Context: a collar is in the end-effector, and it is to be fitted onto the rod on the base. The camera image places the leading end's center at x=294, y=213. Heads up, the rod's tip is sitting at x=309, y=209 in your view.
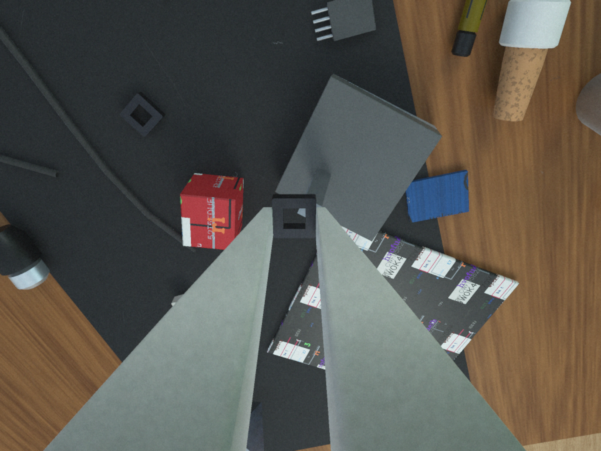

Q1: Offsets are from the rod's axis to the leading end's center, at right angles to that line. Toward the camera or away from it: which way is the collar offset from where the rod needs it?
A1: Toward
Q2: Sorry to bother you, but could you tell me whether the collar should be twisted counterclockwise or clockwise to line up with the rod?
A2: Clockwise
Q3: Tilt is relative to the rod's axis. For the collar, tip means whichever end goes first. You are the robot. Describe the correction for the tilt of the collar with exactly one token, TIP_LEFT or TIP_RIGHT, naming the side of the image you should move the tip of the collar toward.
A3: TIP_RIGHT
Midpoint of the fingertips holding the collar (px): x=294, y=218
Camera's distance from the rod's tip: 15.1 cm
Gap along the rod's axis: 13.3 mm
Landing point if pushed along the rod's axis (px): x=300, y=199
